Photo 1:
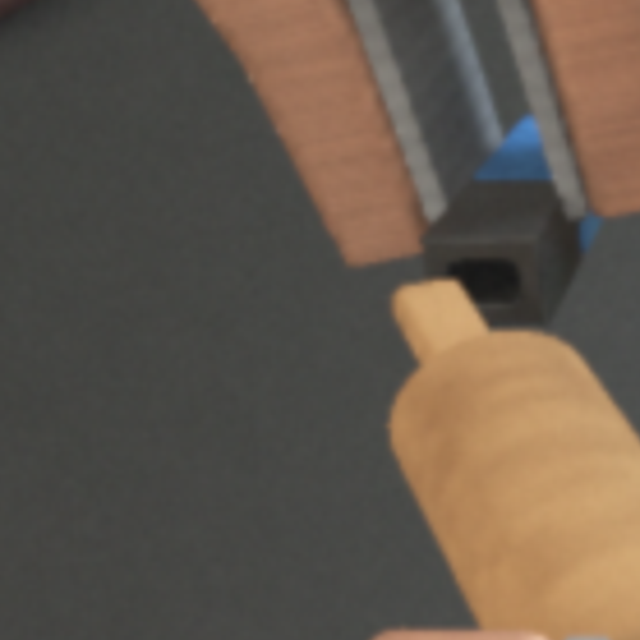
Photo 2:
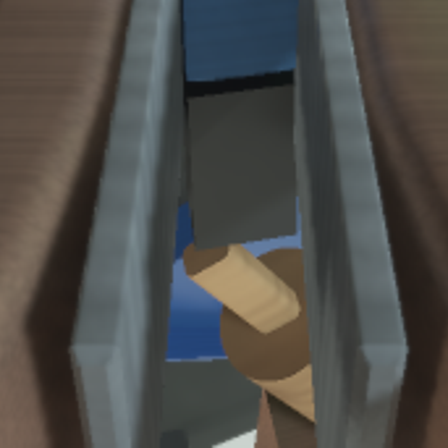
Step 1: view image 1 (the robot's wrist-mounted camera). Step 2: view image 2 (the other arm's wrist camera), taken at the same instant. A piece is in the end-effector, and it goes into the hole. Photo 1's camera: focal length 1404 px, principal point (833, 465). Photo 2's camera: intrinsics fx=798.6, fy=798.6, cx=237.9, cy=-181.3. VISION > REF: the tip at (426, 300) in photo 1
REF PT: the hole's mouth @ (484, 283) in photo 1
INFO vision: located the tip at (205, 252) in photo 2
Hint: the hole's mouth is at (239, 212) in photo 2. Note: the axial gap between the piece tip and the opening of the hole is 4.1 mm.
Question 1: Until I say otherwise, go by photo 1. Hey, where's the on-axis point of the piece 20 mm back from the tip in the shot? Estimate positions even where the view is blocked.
(513, 444)
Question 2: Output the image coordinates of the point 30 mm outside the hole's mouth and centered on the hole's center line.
(370, 453)
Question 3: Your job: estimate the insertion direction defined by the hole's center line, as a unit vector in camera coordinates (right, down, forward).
[-0.01, -0.44, 0.90]
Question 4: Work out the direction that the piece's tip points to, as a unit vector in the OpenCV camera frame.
[-0.48, -0.54, 0.69]
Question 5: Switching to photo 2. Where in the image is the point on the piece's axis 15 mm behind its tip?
(272, 307)
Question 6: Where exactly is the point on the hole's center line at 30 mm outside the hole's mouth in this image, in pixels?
(243, 421)
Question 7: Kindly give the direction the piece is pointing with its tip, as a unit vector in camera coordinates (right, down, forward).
[-0.44, -0.69, -0.57]
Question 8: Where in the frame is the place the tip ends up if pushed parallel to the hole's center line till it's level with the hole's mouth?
(204, 219)
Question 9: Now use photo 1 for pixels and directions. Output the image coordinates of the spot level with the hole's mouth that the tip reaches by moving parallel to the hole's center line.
(440, 282)
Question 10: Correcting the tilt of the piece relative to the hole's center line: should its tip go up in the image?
No
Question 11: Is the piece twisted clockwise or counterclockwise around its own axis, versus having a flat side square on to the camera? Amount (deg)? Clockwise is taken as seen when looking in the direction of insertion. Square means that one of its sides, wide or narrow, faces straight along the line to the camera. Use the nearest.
20.7° clockwise
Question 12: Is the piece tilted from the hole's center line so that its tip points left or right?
Left
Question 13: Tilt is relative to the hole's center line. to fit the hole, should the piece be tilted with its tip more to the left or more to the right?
right
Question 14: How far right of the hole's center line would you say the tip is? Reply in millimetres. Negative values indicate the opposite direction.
-3.3
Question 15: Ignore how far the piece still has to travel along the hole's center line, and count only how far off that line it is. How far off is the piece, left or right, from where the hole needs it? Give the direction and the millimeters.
3.3 mm left
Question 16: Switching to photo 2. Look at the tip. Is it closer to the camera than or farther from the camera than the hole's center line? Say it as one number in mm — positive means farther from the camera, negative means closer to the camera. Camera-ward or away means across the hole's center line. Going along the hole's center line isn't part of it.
-0.6
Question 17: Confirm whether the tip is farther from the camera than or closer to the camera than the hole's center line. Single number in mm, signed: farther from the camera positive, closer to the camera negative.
-0.6
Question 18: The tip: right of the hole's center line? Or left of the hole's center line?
Left
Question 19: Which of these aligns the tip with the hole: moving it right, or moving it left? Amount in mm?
3.3 mm right
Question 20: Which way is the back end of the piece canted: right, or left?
It's canted right.
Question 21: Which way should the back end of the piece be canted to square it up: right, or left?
It should be canted left.
